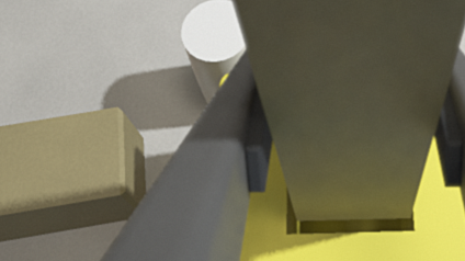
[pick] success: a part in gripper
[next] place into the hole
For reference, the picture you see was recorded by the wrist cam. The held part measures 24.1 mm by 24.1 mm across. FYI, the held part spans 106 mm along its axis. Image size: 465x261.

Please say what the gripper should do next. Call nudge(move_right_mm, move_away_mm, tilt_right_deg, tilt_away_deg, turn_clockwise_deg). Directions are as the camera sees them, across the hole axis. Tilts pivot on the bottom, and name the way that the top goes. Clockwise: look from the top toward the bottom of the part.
nudge(-0.8, -0.6, 0, 0, 0)
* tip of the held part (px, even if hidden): [352, 165]
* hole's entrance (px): [349, 169]
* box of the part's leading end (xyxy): [302, 117, 405, 216]
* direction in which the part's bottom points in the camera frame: [0.01, 0.47, 0.88]
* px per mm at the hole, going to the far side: 4.4
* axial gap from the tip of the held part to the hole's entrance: 1.2 mm
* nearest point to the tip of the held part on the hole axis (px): [348, 168]
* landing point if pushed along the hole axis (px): [352, 167]
